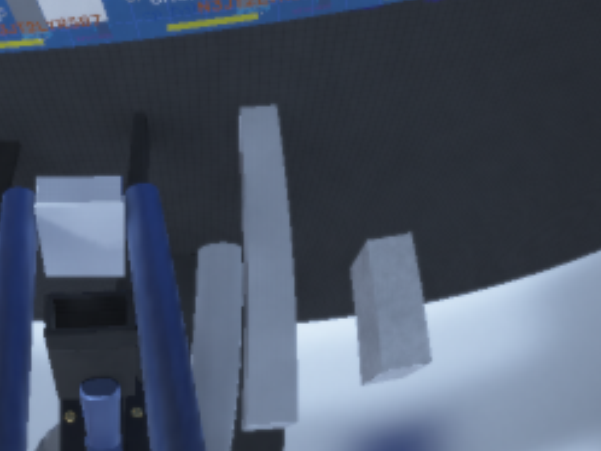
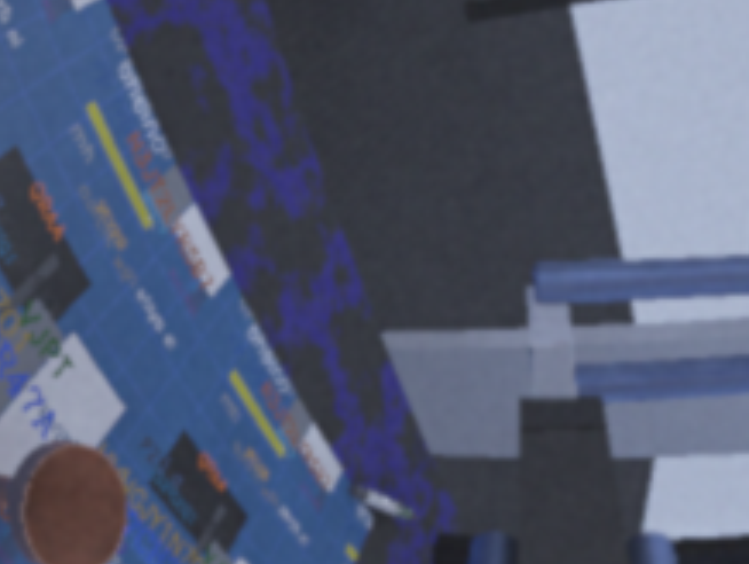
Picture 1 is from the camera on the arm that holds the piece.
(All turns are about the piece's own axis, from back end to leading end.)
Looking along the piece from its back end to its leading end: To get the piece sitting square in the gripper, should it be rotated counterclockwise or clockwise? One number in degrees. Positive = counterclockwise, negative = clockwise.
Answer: 3

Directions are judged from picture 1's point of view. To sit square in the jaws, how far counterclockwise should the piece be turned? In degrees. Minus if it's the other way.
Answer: 3
